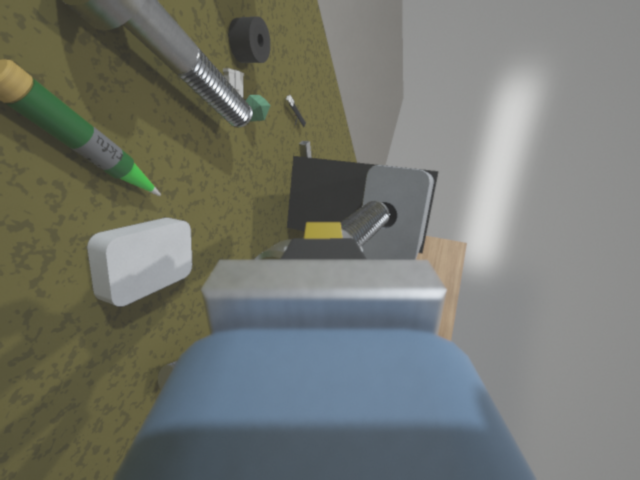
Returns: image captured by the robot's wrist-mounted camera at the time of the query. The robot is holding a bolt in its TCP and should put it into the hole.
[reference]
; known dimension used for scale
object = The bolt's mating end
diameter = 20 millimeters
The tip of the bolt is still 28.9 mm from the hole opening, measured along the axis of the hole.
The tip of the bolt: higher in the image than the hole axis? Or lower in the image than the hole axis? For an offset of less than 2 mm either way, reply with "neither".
higher
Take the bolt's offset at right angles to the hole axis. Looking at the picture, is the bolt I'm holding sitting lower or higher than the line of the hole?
higher
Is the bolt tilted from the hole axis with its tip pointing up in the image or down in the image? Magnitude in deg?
up, 13°
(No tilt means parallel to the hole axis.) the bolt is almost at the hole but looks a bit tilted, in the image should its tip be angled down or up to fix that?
its tip should be angled down.
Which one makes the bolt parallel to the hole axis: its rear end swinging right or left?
right
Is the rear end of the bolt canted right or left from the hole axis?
left
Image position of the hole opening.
(383, 215)
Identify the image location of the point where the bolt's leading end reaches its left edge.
(364, 212)
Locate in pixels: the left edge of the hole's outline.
(370, 214)
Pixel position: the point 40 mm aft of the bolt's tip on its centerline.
(352, 233)
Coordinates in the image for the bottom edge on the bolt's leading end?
(376, 225)
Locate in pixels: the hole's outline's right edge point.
(397, 215)
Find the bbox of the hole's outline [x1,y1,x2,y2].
[370, 201, 397, 228]
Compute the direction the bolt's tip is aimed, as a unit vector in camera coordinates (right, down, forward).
[0.50, -0.37, 0.78]
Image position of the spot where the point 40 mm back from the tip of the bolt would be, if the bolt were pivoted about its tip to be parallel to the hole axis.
(363, 219)
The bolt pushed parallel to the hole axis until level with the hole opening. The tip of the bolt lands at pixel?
(383, 210)
